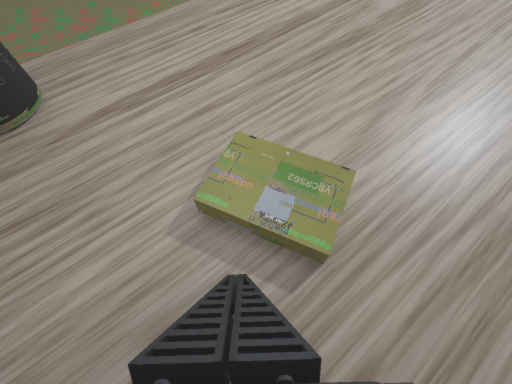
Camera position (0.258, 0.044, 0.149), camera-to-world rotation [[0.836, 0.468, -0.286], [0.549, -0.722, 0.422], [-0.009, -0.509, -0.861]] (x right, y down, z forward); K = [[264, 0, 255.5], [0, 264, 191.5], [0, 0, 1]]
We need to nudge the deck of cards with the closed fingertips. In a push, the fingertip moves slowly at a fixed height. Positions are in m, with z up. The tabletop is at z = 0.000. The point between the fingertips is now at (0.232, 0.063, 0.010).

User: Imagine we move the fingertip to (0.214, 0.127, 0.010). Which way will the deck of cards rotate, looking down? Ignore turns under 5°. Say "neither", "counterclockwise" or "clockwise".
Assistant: clockwise

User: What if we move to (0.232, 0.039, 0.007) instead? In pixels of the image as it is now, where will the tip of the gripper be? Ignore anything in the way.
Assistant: (209, 323)

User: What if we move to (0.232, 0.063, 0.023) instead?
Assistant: (235, 273)
